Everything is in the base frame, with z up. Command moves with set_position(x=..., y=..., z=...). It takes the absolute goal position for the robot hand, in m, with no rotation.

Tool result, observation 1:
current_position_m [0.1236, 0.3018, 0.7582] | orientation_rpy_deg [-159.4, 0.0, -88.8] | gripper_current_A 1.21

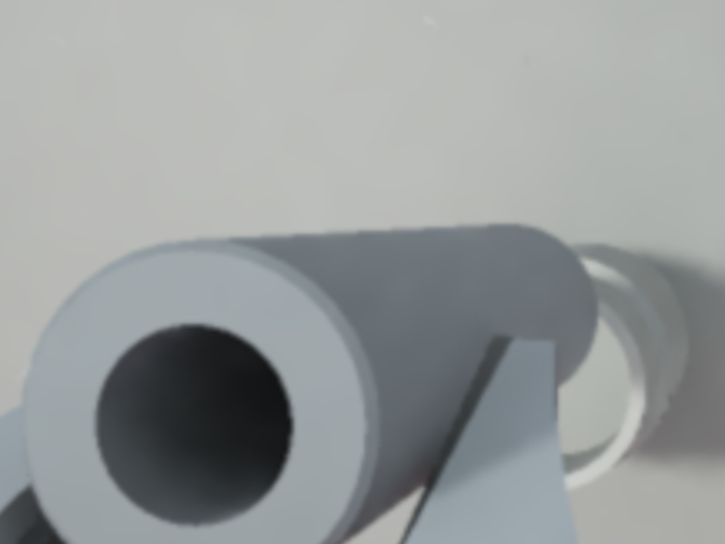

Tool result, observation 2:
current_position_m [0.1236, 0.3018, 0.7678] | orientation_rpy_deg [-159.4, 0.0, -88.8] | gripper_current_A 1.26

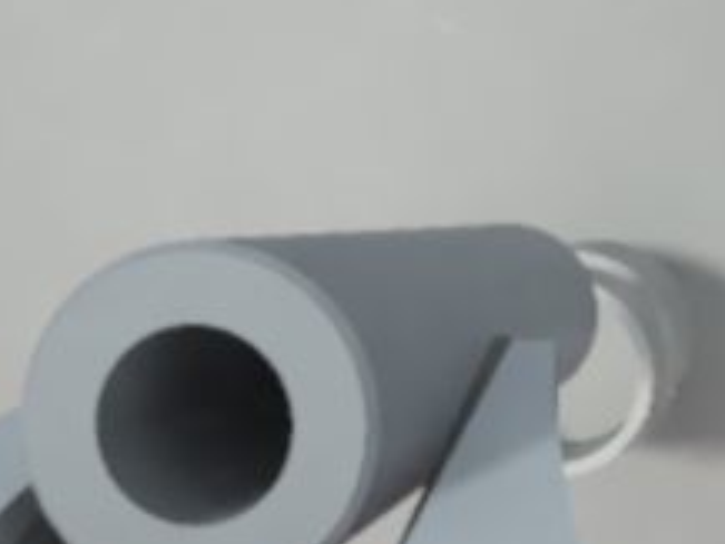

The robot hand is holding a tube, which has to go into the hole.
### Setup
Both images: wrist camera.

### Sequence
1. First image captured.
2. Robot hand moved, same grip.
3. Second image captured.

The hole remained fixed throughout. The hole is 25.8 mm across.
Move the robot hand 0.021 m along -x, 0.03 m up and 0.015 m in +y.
set_position(x=0.1026, y=0.3168, z=0.7978)
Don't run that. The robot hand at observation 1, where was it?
[0.1236, 0.3018, 0.7582]
